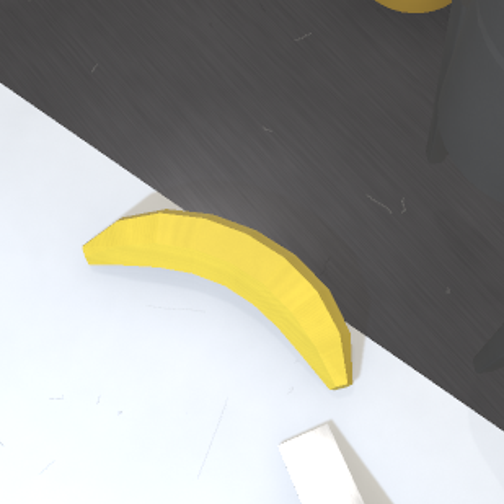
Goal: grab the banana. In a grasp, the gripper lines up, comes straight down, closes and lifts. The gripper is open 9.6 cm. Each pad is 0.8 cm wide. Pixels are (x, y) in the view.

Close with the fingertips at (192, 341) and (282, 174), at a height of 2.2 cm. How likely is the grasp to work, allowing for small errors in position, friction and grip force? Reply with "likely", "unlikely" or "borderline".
borderline
